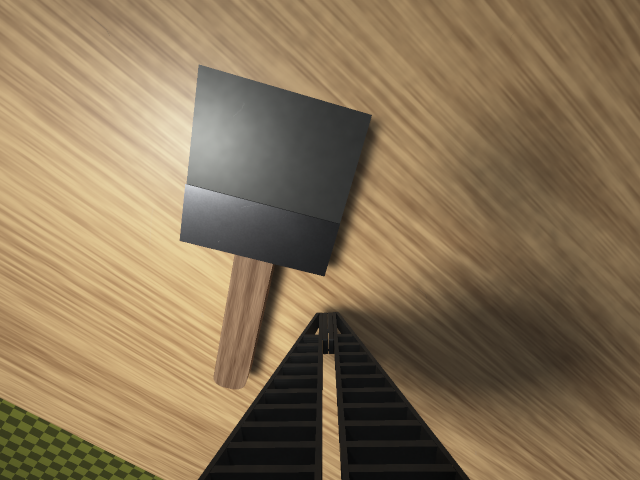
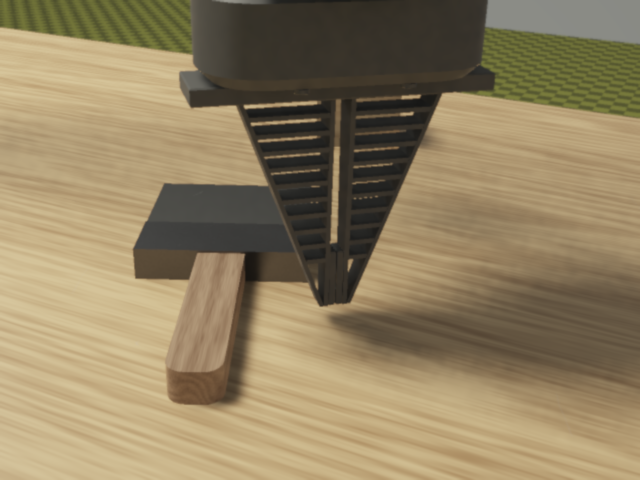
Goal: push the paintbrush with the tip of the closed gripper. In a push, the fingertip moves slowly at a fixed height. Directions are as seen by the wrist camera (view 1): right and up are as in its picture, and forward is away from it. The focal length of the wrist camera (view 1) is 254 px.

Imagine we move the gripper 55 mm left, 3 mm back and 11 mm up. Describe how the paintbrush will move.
It slides, and turns clockwise by about 25° (seen from above).
